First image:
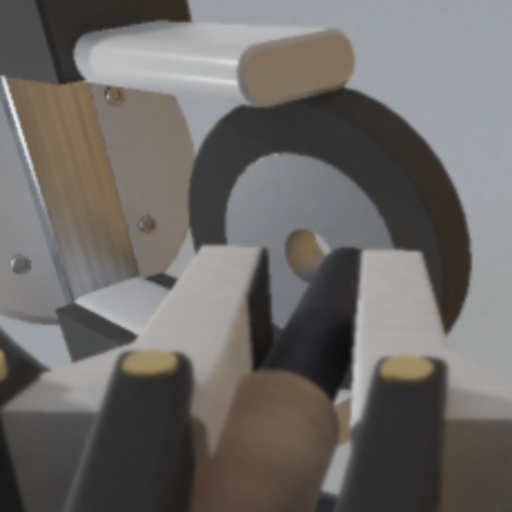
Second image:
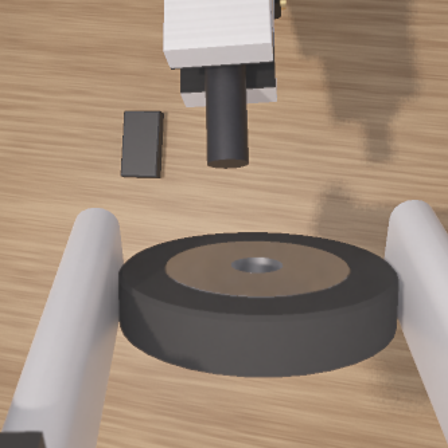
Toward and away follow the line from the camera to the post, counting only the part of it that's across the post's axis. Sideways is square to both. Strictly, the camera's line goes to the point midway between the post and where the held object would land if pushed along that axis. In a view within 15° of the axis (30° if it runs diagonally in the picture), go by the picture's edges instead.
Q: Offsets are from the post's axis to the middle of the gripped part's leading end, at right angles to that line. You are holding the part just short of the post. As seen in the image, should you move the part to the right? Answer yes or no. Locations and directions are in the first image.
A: Yes

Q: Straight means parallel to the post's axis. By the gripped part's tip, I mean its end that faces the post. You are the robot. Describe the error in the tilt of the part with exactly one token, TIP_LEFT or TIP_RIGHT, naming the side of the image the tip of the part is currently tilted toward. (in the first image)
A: TIP_LEFT

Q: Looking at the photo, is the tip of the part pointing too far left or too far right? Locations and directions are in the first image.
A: It's pointing too far left.

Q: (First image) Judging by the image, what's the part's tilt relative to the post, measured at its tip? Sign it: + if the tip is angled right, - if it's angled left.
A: -16°

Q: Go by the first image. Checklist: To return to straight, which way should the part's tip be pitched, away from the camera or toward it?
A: The tip should be pitched 13° toward the camera.

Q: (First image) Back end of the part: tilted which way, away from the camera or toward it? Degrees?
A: Toward the camera, 13°

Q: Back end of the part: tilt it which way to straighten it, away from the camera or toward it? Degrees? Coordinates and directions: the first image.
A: Away from the camera, 13°

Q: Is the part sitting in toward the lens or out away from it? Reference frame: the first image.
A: out
